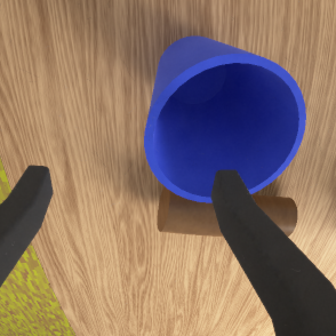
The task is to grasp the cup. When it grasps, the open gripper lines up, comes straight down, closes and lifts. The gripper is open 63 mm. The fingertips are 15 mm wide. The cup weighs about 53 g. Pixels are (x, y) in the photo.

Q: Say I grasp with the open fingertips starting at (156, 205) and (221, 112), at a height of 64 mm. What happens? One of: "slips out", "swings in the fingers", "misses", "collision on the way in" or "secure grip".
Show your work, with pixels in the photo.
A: Way in: clear.
The fingers overlap it by 21 mm from their tips.
Width at the pads: 5 mm
Once gripped, the pads press on it about 10° from head-on.
Weight: about 53 g
Center of mass: (207, 96), 31 mm horizontally from the middle of where it's gripped
The pads can hold that.
Answer: secure grip
